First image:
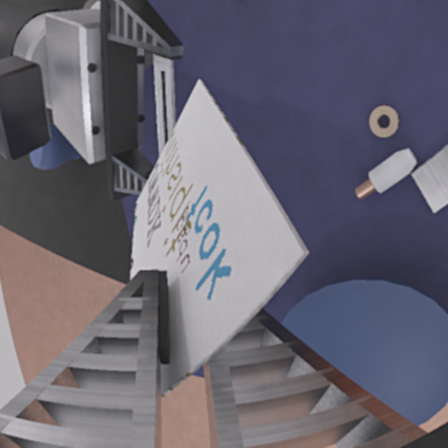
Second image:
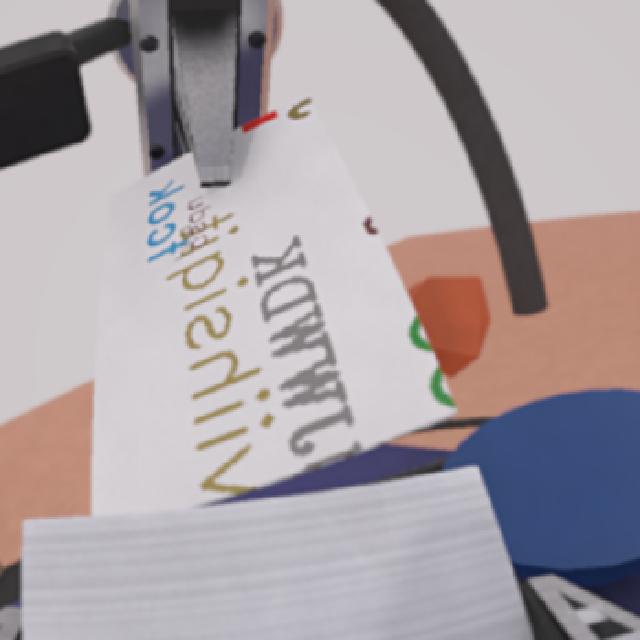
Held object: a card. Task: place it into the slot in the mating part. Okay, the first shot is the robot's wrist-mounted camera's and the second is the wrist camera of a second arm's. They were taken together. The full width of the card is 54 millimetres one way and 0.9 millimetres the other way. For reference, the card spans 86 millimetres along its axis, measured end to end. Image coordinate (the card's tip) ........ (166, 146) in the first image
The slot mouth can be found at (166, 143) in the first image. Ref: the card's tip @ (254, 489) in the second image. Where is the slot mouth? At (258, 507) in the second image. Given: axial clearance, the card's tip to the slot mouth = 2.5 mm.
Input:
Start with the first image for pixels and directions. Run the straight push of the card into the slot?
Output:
No. Roll the card 28 degrees counterclockwise, as seen from its back end. Then push it straight in.
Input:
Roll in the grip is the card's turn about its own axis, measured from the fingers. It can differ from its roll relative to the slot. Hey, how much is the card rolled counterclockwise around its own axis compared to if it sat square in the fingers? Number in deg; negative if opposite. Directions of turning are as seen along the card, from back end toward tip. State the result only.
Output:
-28
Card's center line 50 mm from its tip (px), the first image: (174, 233)
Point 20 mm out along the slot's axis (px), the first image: (167, 168)
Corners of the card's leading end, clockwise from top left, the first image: (197, 82), (199, 83), (139, 201), (137, 200)
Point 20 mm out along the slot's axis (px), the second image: (238, 377)
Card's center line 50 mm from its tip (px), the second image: (217, 238)
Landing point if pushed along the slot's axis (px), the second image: (257, 507)
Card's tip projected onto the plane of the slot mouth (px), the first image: (166, 143)
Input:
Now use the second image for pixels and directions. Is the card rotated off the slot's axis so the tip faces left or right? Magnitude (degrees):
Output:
0 degrees
